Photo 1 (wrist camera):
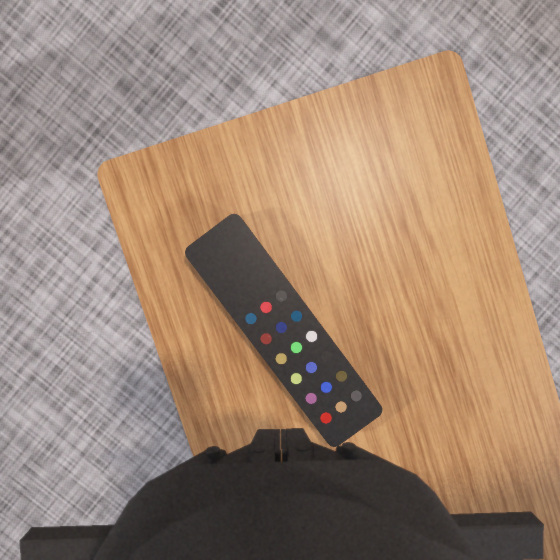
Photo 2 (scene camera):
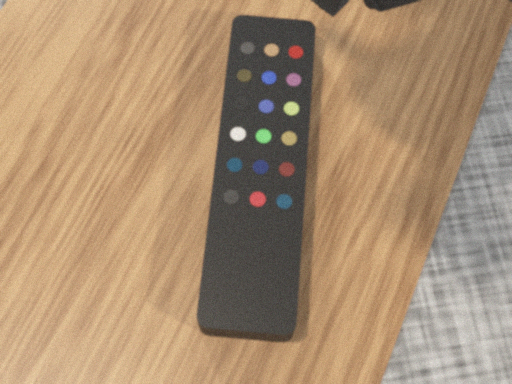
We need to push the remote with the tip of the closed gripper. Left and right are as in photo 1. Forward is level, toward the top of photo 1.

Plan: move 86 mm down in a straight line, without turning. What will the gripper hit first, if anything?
Nothing
